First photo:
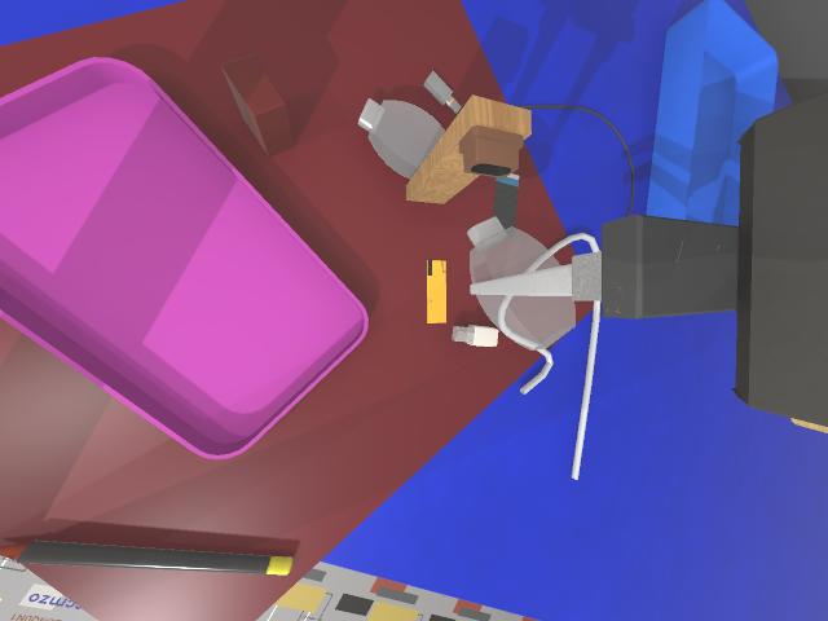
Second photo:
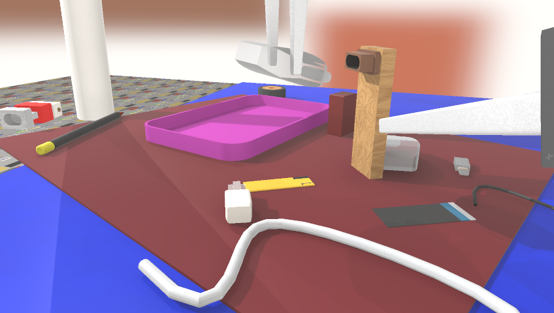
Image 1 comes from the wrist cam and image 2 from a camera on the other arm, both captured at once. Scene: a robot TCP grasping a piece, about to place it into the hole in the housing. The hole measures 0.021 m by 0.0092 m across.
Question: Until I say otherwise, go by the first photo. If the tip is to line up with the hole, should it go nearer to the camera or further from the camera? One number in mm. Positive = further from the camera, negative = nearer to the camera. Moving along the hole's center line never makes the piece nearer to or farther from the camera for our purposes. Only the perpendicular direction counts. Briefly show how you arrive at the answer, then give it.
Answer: The first photo: tip at (481, 224), hole at (491, 170)
The second photo: tip at (321, 76), hole at (352, 61)
Let g be the gap along the axis, d the offset away from the first photo's camera, and s the offset to the right in the first photo
s ≈ -5.1 mm
In the first photo it looks 24.7 mm out along the axis: 0.91 g + 0.4 d + 0.01 s = 24.7
In the second photo it looks 9.4 mm across the axis (down is positive): 0.89 d - 0.46 s = 9.4
Solving: g = 23.7 mm, d = 7.9 mm
So: -7.9

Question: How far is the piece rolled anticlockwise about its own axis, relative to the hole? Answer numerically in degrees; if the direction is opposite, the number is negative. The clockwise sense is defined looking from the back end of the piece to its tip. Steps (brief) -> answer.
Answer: Across its tip, its midline runs from (468, 230) to (494, 219)
Matched to the hole, that would run from (468, 230) to (494, 219)
So it's rolled about 0°
So: 0

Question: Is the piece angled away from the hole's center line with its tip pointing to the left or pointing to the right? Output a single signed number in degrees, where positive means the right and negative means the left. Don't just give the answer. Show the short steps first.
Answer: Tip at (481, 224)
50 mm back along its center line: (533, 307)
If it were straight, that would be at (483, 320)
The difference has a component of 50.4 px to the right
At about 2.04 px/mm, that's 50.4 / 2.04 = 24.7 mm
Its back end leans asin(24.7 / 50) = 30° that way, so its tip points to the left
So: -30

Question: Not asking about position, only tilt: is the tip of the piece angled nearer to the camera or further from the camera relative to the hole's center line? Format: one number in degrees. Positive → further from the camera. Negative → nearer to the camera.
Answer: 0
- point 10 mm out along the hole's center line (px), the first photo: (491, 191)
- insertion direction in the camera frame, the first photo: [-0.03, -1.00, -0.04]
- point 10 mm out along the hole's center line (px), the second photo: (339, 62)
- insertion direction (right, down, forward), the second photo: [0.96, -0.09, 0.27]
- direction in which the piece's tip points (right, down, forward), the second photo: [0.71, 0.06, 0.70]
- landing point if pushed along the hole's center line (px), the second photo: (351, 75)
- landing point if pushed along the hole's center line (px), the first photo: (480, 178)
